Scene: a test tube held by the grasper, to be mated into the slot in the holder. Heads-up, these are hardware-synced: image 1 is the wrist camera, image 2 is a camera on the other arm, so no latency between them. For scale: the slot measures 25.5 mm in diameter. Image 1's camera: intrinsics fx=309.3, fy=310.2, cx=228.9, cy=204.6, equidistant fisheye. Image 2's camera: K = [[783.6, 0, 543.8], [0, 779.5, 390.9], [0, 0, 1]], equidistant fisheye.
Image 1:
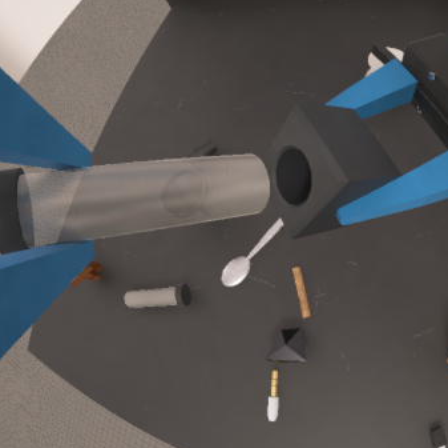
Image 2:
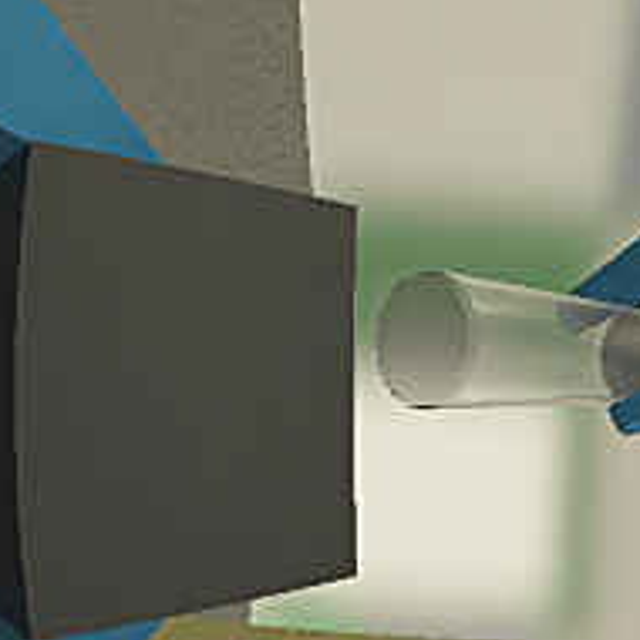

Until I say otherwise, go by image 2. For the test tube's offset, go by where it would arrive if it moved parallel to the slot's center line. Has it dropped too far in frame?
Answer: No
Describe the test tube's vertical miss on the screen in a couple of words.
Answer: Too far up
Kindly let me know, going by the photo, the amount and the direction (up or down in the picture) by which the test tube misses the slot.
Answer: Up, 7.4 mm
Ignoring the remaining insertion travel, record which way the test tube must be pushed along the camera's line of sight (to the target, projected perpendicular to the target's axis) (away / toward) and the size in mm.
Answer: Away, 7.8 mm
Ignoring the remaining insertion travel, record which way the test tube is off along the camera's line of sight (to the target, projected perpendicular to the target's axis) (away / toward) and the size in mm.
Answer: Toward, 7.8 mm
